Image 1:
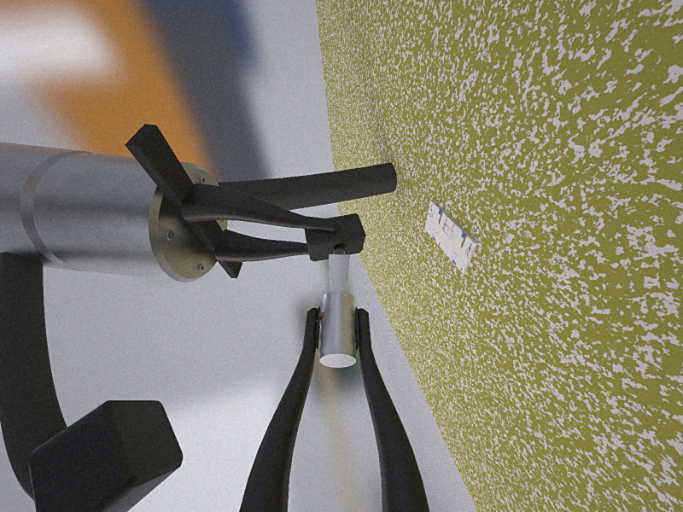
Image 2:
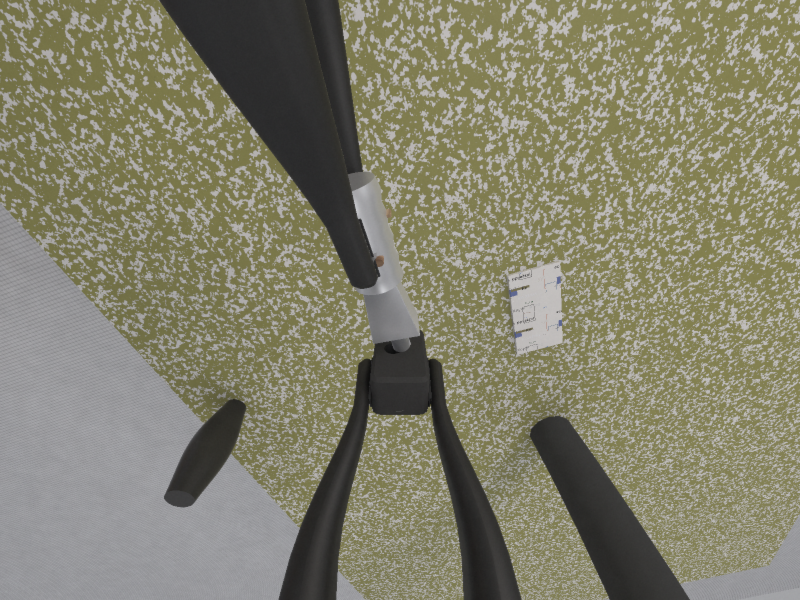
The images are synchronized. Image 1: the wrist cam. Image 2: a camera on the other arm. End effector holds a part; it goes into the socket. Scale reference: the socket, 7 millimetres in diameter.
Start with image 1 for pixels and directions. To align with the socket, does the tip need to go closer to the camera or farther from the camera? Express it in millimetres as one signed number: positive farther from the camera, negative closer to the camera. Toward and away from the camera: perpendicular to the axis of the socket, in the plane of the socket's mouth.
-3.2
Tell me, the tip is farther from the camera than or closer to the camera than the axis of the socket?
Farther
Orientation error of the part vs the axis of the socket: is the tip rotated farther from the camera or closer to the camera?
Farther
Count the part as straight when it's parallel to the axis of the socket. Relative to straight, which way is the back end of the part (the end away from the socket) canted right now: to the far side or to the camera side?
Camera side
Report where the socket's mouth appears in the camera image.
(339, 246)
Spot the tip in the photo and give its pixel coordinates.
(339, 252)
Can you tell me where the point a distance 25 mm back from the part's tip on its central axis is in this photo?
(338, 287)
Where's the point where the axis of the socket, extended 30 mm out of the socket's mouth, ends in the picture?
(353, 294)
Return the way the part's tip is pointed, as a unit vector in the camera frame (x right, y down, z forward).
[0.00, -0.72, 0.70]
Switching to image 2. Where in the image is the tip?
(401, 345)
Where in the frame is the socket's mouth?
(393, 348)
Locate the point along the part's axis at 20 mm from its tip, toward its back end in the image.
(388, 307)
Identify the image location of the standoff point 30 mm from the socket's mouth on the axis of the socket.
(392, 275)
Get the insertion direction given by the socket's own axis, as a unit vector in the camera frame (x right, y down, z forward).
[0.00, 0.90, 0.44]
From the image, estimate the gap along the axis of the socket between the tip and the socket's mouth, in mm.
1.7
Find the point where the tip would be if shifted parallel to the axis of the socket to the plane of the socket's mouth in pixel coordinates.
(401, 349)
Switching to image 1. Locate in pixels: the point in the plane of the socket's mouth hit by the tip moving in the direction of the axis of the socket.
(338, 250)
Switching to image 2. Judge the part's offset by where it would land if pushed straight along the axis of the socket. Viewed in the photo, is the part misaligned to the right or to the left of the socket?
Right
